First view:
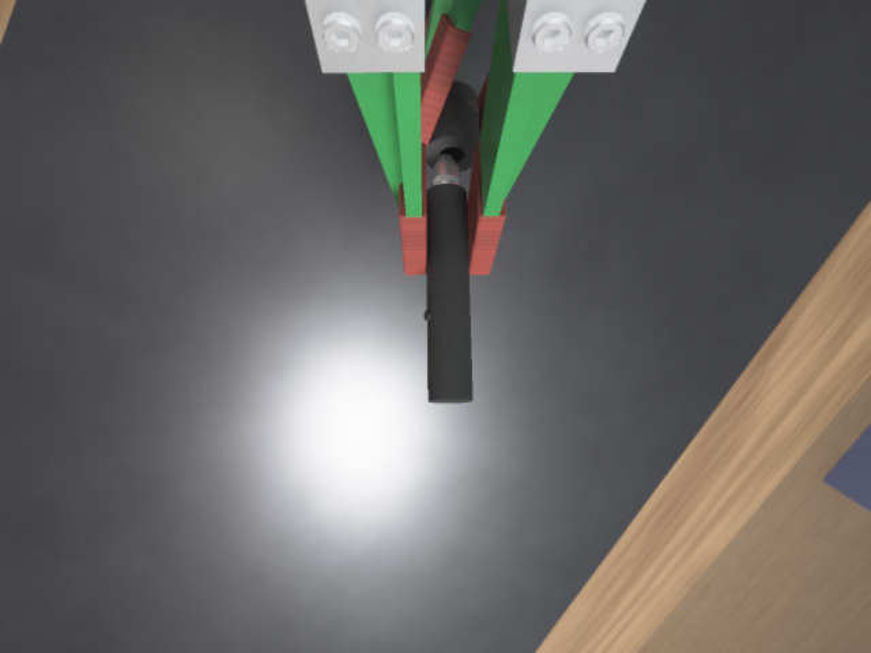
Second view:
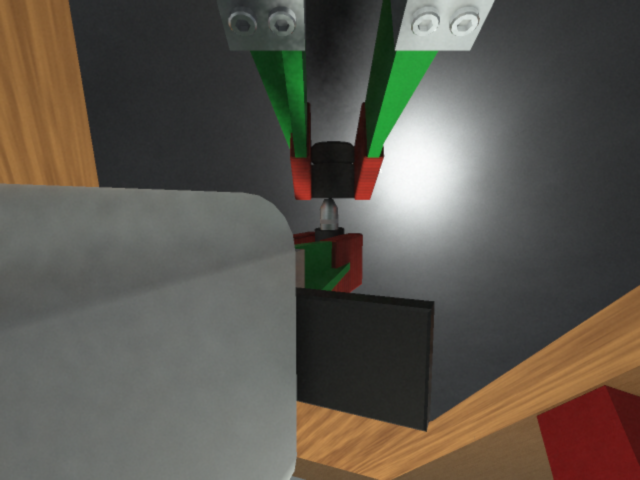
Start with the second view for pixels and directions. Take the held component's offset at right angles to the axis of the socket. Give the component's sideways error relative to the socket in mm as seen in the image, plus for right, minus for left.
-1.8 mm
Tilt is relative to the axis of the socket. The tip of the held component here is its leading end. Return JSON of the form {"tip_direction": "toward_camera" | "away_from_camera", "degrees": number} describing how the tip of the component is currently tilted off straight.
{"tip_direction": "toward_camera", "degrees": 5}
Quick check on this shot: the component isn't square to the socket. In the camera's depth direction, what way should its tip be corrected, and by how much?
Away from the camera, 5°
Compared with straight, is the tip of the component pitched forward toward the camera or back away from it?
The tip is pitched forward toward the camera.
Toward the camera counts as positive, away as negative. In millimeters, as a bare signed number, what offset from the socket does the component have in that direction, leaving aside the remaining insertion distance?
-1.4
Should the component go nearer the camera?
Yes
